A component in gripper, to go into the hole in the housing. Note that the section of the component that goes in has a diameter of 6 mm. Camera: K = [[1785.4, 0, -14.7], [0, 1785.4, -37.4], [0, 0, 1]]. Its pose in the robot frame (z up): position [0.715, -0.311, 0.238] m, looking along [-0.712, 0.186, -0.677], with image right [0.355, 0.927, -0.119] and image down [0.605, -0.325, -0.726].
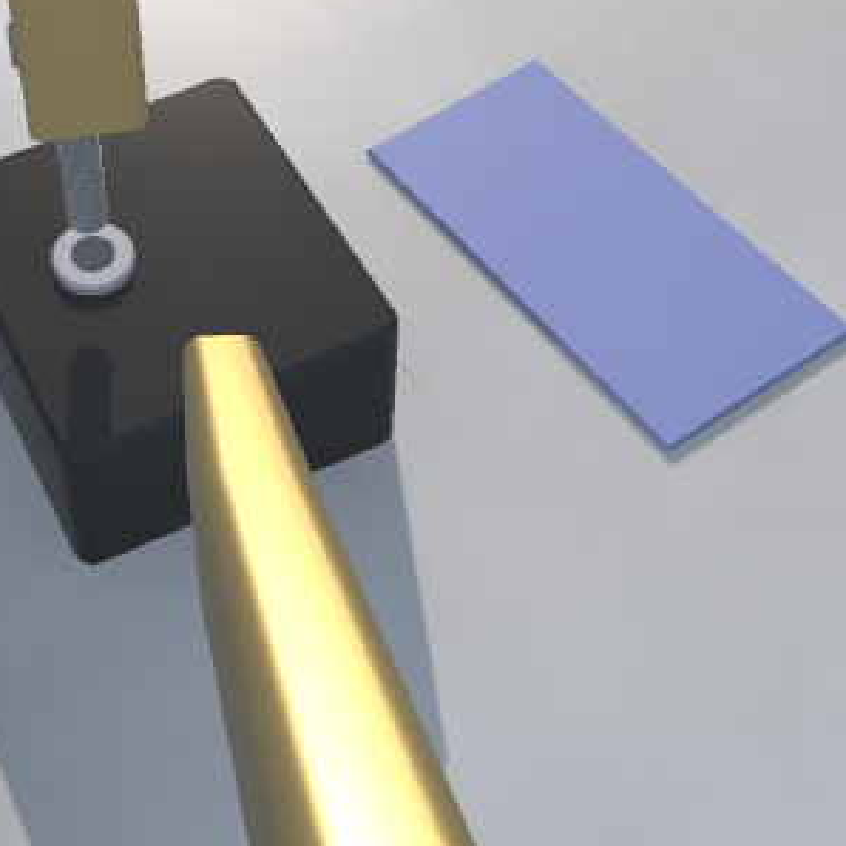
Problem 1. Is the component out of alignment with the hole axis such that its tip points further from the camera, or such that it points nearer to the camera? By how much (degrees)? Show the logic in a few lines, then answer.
Tip at [88, 218]
10 mm back along its center line: [82, 172]
If it were straight, that would be at [82, 173]
The difference has a component of 0.3 px further from the camera
At about 5.54 px/mm, that's 0.3 / 5.54 = 0.1 mm
Its upper end leans asin(0.1 / 10) = 1° that way, so its tip points nearer to the camera
Final answer: nearer, 1 degree
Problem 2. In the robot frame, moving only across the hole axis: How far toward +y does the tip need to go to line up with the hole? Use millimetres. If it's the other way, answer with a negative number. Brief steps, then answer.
Move to the right ≈ 0.0 mm, along [0.30, 0.95, 0.00]
Move further from the camera ≈ -0.2 mm, along [-0.95, 0.30, 0.00]
y: 0.0 × 0.95 + -0.2 × 0.3 = -0.1 mm
Final answer: -0.1
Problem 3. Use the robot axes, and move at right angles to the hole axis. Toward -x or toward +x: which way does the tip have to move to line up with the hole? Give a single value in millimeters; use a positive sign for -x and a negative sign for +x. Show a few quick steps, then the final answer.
Move to the right ≈ 0.0 mm, along [0.30, 0.95, 0.00]
Move further from the camera ≈ -0.2 mm, along [-0.95, 0.30, 0.00]
x: 0.0 × 0.3 + -0.2 × -0.95 = 0.2 mm
Final answer: -0.2
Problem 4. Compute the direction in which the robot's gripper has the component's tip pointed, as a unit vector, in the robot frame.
[0.01, 0.00, -1.00]
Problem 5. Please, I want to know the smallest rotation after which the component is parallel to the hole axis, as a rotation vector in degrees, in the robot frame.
[0, 0, 0]
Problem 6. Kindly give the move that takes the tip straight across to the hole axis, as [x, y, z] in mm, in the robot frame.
[0.1, -0.1, 0.0]
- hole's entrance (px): [92, 253]
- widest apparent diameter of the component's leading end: 41 px
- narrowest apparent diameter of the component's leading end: 31 px
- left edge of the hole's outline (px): [70, 256]
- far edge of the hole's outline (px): [90, 235]
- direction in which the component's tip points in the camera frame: [0.12, 0.73, 0.67]
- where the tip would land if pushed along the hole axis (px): [92, 252]
